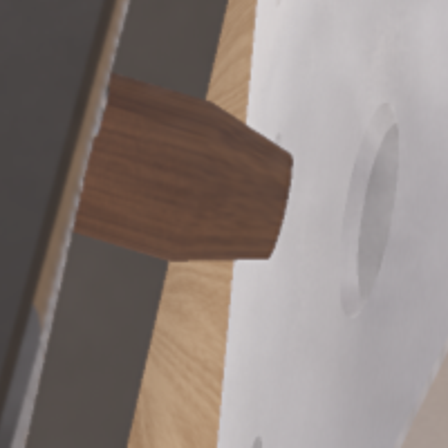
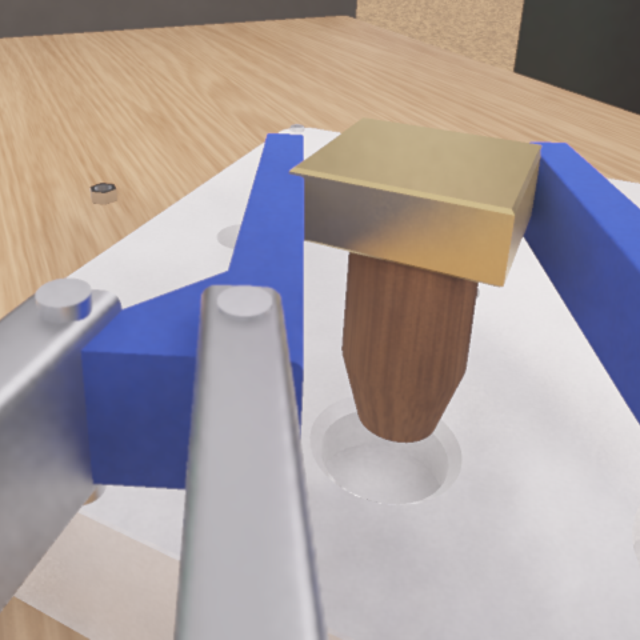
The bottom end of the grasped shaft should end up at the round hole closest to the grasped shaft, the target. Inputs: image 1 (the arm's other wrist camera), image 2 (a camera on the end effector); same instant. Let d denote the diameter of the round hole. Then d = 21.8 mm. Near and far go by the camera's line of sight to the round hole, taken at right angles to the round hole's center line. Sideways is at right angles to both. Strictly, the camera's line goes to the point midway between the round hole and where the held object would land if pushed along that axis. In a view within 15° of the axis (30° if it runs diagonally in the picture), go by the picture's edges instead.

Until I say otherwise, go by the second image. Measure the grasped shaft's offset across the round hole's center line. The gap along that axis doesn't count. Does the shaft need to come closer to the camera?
No.

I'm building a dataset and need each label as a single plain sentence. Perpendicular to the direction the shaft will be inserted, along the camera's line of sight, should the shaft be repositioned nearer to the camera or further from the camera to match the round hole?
It should be repositioned further from the camera.

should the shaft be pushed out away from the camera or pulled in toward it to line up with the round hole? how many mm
pushed out away from the camera, 7 mm

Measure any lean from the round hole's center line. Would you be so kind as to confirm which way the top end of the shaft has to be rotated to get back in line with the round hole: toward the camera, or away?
Toward

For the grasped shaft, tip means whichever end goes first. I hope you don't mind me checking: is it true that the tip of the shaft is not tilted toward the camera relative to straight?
No

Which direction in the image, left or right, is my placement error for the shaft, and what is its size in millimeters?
Right, 1 mm
